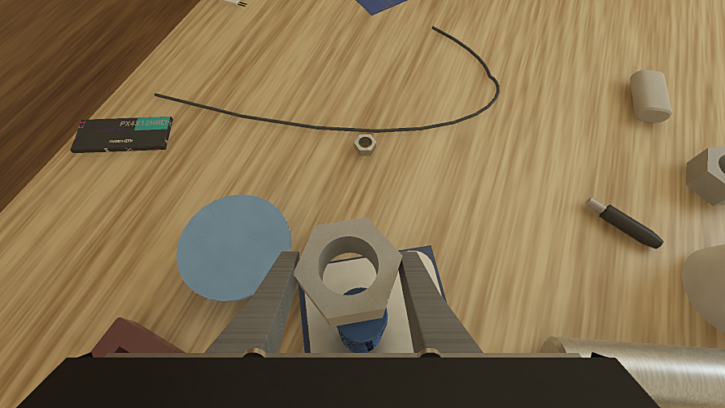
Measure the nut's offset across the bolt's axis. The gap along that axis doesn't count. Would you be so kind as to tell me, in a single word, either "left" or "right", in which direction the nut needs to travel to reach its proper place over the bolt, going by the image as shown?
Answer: right

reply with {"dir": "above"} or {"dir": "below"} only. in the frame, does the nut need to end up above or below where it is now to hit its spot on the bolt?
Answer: {"dir": "below"}
